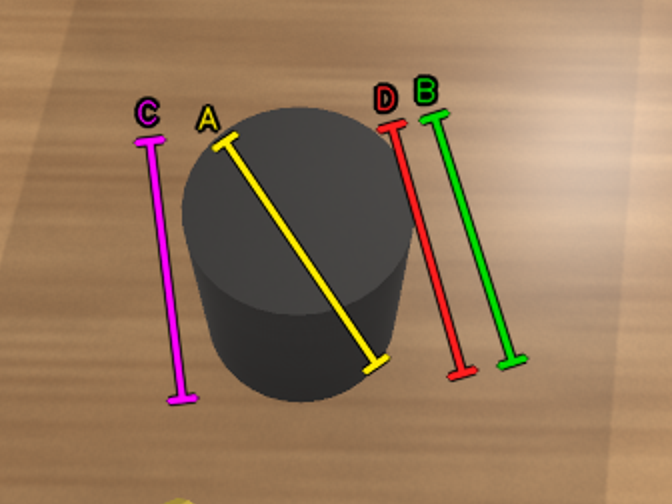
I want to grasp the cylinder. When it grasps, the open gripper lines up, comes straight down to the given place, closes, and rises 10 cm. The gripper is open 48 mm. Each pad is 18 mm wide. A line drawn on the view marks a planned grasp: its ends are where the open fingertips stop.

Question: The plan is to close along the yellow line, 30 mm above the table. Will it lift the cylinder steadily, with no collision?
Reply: Yes.
